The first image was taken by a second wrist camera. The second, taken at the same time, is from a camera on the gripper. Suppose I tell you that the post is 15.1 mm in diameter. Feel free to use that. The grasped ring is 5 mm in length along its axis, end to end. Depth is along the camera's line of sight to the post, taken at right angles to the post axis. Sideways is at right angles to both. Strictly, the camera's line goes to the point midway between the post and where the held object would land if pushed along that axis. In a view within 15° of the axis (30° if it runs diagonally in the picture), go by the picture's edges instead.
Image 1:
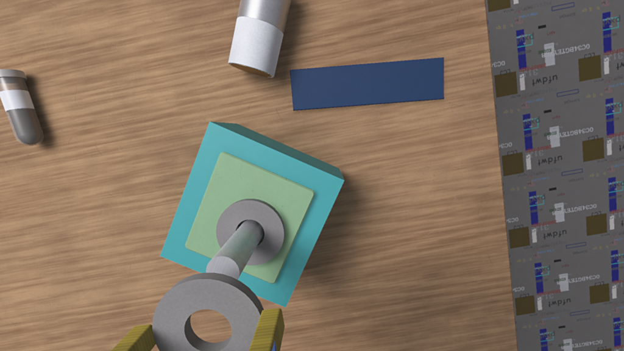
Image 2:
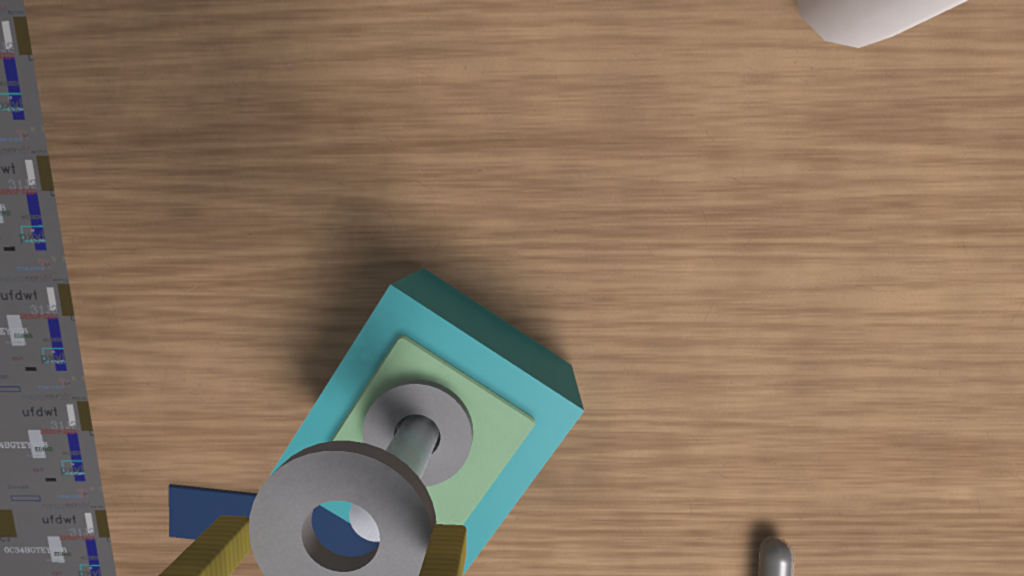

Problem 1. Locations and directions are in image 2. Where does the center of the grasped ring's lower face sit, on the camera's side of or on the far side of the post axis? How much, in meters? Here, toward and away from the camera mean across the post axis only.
Camera's side, 0.0102 m
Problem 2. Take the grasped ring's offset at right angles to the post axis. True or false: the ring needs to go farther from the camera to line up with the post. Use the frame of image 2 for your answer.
True
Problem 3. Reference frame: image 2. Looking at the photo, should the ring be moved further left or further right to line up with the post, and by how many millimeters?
Further right, 5.5 mm
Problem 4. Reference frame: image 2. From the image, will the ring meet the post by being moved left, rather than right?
No
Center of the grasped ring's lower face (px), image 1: (213, 322)
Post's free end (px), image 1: (222, 272)
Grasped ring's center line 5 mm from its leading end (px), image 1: (208, 331)
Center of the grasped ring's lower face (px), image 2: (348, 522)
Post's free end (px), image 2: (376, 517)
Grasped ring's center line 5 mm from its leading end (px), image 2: (340, 536)
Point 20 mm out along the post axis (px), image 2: (348, 571)
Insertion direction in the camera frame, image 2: [0.02, -0.16, 0.99]
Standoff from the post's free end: 0.0183 m
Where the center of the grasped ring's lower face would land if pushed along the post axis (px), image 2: (374, 479)
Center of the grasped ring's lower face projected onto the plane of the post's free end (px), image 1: (228, 295)
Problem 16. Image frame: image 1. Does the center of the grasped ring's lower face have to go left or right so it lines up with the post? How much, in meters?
Left, 0.0078 m
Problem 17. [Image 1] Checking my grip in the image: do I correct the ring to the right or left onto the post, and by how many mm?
Left, 7.8 mm
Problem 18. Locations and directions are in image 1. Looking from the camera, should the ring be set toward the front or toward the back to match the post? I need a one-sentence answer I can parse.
It should be set toward the front.
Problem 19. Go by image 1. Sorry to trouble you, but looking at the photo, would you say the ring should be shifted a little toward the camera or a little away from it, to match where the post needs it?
toward
